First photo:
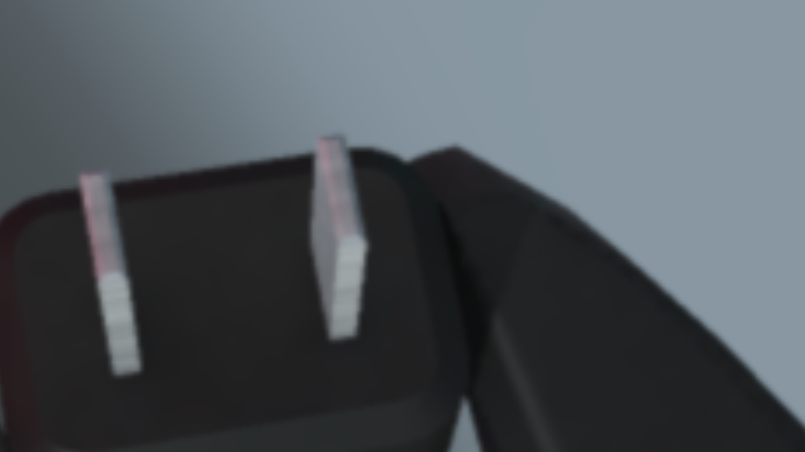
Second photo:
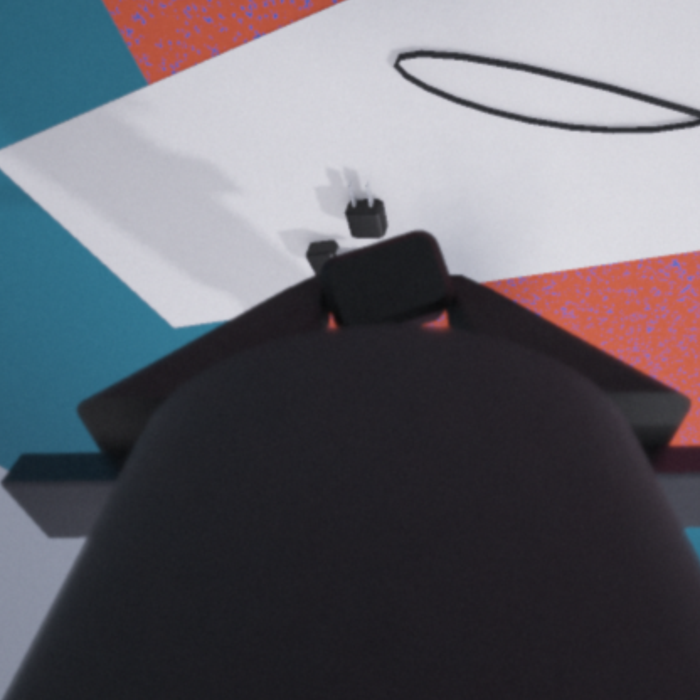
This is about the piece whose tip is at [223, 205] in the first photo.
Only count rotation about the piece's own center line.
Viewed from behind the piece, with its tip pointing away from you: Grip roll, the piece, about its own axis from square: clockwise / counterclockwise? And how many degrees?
Counterclockwise, 18.0°

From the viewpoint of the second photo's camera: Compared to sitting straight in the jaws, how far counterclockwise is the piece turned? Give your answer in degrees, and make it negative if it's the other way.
18.0

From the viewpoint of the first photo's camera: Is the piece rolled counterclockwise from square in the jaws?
No

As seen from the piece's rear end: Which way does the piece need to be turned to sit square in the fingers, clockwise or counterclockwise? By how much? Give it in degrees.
Clockwise, 18.0°
